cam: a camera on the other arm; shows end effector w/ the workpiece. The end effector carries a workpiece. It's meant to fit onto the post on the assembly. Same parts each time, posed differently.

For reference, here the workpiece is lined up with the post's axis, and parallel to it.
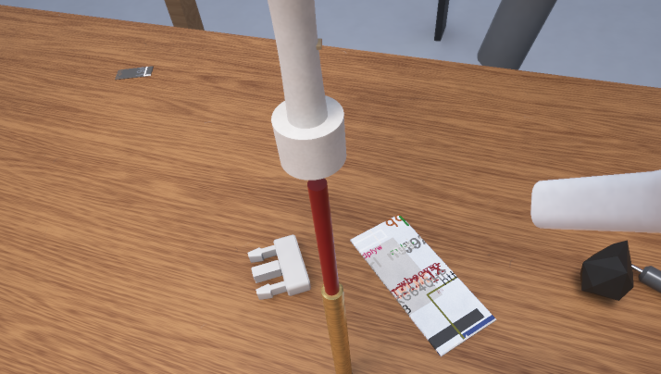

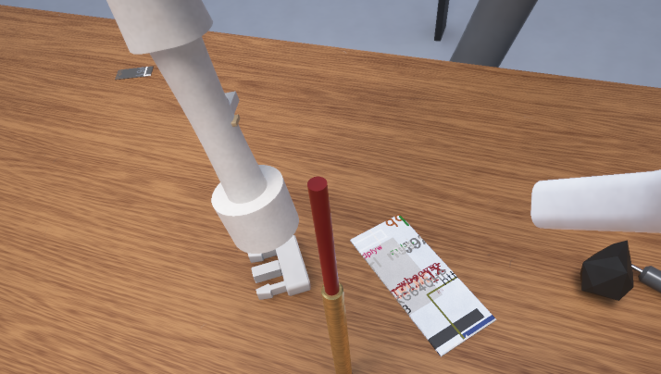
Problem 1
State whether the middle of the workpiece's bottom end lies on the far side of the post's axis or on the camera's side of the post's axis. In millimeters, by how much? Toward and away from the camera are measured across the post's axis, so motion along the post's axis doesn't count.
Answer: camera's side, 12.6 mm
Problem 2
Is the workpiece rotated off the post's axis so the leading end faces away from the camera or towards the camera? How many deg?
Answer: towards, 7°

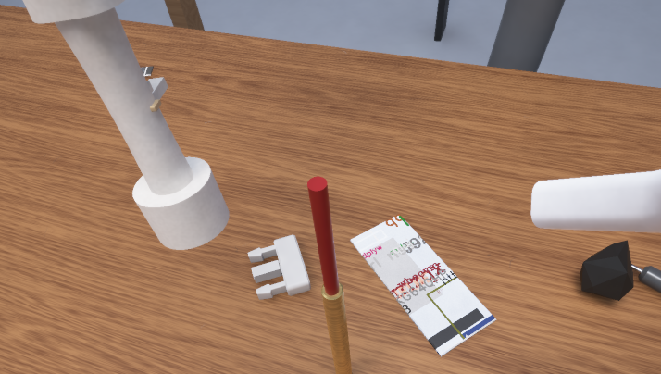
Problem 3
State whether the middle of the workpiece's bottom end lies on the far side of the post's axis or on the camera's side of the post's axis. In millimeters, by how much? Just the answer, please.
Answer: camera's side, 8.6 mm
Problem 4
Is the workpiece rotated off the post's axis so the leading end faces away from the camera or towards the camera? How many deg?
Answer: towards, 8°

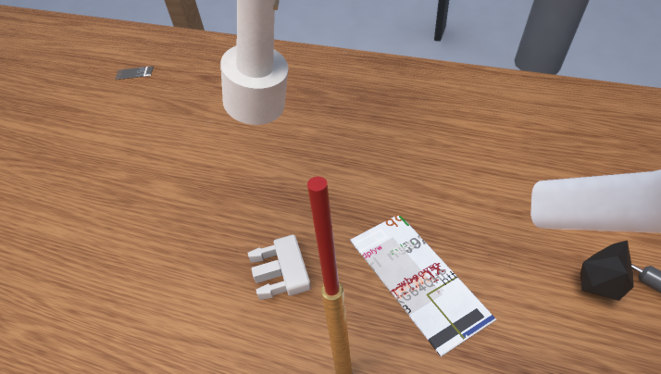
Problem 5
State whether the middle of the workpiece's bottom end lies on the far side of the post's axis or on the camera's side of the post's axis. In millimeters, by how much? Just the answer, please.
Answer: far side, 22.2 mm
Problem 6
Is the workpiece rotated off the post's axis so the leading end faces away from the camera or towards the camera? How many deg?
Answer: away, 10°

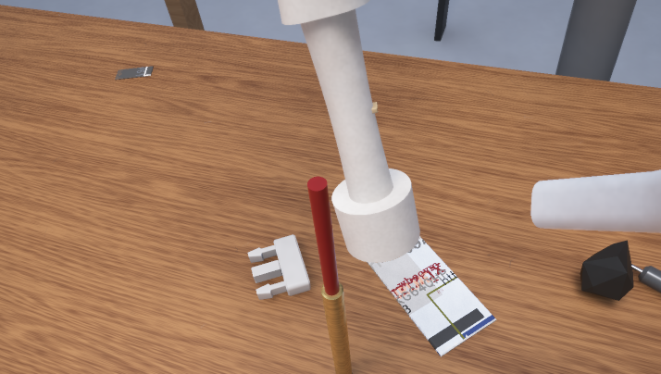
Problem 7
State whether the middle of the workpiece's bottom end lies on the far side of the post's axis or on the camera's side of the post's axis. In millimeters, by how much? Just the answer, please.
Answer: camera's side, 23.7 mm
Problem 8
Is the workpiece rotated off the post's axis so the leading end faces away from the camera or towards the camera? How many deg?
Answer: towards, 15°

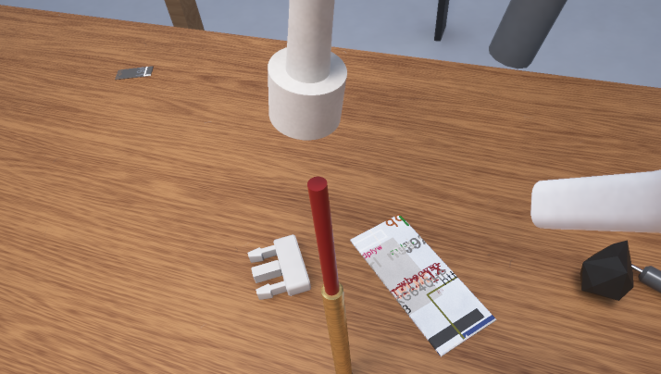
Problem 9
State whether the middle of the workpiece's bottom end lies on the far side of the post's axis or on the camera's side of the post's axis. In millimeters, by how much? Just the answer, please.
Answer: far side, 1.8 mm
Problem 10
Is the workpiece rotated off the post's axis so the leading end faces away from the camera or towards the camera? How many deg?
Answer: away, 6°

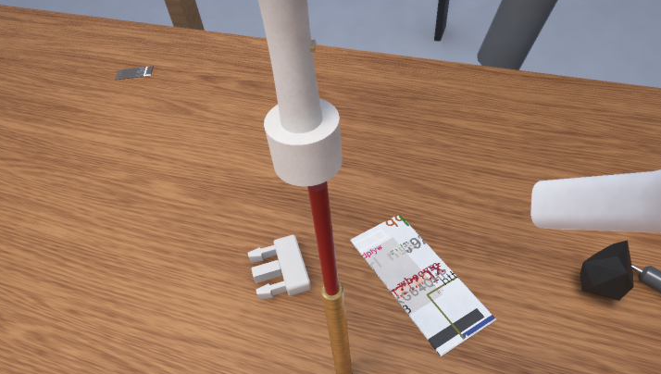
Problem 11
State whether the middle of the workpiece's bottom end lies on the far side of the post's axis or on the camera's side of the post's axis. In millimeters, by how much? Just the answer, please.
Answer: camera's side, 3.5 mm
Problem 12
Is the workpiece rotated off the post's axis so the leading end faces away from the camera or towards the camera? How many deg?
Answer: 0°

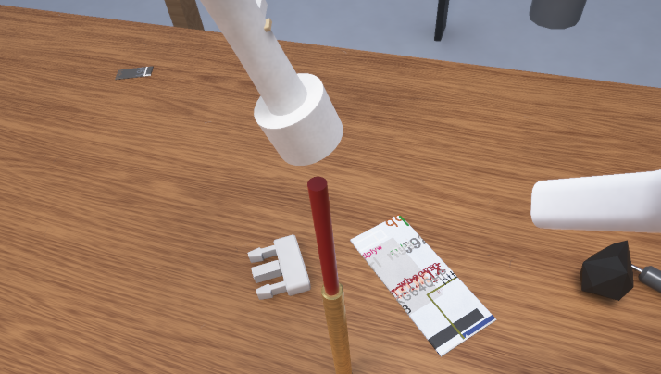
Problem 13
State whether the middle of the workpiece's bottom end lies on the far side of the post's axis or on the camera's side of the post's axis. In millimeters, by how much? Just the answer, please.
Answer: 0.0 mm
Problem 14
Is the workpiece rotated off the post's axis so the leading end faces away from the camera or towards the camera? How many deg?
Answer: away, 2°
